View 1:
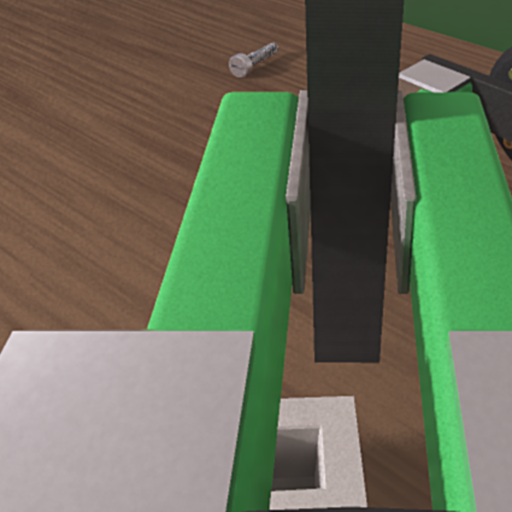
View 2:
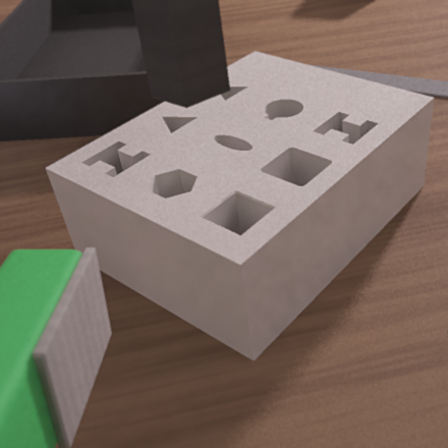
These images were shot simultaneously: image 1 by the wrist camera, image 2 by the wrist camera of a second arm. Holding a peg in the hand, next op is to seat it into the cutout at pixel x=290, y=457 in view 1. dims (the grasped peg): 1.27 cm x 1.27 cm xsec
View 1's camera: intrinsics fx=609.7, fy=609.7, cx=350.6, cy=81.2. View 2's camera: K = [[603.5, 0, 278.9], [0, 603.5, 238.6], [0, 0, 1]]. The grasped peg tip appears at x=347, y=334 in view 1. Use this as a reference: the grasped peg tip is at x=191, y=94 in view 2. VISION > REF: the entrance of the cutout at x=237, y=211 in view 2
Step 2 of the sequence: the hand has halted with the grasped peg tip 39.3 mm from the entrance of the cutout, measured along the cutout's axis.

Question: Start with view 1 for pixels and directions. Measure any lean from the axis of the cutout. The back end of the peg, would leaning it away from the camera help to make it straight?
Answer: Yes
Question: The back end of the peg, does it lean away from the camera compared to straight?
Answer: No
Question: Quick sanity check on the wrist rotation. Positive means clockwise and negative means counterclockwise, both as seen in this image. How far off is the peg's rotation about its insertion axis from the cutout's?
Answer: 6°
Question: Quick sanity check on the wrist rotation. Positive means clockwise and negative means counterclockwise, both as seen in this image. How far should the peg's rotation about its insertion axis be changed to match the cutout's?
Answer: -6°
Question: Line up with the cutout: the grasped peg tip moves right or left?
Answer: Left
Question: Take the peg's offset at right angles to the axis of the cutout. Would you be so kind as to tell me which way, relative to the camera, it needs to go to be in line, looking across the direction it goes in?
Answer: Toward the camera
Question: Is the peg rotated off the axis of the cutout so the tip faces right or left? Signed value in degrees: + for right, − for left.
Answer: +4
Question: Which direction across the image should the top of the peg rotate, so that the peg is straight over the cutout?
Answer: Right
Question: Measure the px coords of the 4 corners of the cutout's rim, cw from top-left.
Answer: x=260, y=429, x=319, y=426, x=323, y=487, x=259, y=490
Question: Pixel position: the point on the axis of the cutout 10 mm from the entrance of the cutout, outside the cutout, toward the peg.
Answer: x=292, y=428
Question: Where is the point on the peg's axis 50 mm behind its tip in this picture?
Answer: x=351, y=136
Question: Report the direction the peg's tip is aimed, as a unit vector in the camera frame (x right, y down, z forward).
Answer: [-0.02, 0.85, 0.53]
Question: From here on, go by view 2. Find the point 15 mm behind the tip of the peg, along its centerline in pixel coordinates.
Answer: x=179, y=25
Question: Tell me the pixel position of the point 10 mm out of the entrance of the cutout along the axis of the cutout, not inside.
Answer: x=233, y=181
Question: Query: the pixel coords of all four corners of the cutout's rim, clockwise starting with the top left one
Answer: x=201, y=216, x=235, y=191, x=273, y=207, x=240, y=234
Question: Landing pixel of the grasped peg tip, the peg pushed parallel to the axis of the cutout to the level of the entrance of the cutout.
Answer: x=213, y=229
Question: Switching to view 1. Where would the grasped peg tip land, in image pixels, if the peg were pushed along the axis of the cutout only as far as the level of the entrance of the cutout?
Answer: x=332, y=455
